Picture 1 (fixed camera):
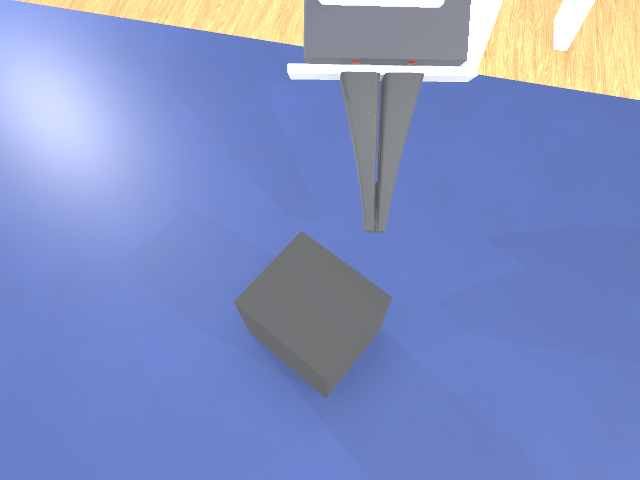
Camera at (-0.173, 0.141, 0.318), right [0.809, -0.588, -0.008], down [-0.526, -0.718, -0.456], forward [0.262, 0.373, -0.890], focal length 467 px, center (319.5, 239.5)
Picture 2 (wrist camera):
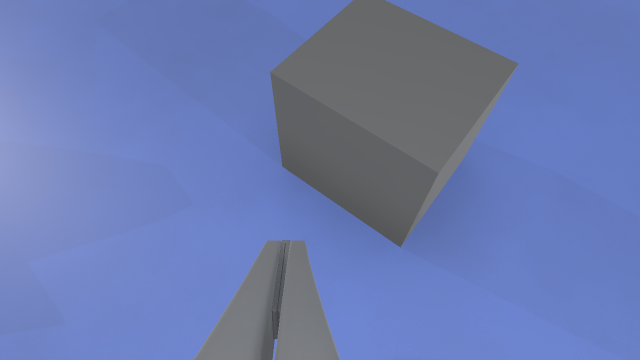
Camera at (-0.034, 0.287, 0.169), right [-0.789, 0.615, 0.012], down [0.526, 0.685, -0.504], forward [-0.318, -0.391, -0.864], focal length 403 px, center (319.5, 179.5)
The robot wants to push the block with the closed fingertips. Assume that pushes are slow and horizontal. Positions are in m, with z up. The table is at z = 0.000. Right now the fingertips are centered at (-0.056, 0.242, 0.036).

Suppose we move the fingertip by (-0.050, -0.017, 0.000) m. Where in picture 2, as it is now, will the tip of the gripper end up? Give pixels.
(362, 148)

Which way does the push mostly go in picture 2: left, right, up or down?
up

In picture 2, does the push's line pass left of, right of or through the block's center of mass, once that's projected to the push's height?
Through it

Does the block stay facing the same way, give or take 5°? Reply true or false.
true

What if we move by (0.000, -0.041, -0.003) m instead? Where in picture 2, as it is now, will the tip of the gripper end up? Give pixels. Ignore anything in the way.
(226, 177)

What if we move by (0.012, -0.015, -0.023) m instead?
(243, 261)
